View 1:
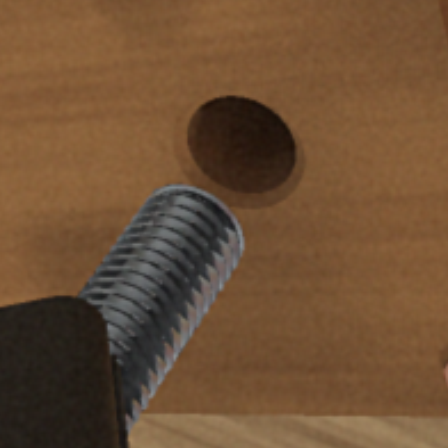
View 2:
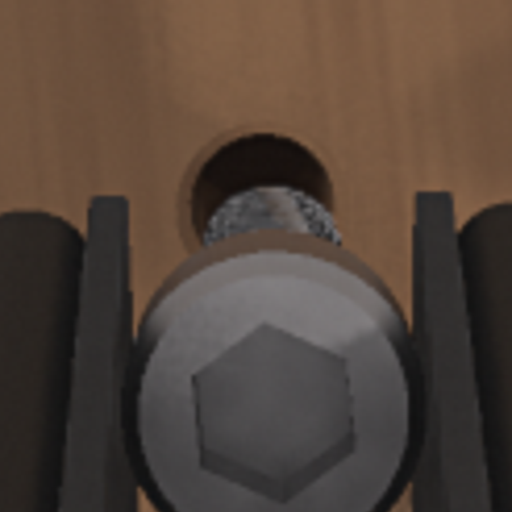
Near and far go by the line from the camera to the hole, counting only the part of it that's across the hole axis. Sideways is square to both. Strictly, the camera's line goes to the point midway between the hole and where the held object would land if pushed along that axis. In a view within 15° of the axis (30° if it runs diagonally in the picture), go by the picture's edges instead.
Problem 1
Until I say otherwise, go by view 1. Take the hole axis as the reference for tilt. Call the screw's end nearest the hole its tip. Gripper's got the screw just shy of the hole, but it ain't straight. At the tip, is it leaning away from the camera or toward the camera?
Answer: Toward
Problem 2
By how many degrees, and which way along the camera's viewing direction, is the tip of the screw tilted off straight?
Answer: 5° toward the camera
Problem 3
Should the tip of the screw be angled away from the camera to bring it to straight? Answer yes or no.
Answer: yes
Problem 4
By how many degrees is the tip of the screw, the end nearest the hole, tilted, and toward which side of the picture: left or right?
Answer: 3° to the right
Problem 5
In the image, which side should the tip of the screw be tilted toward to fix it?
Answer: Left
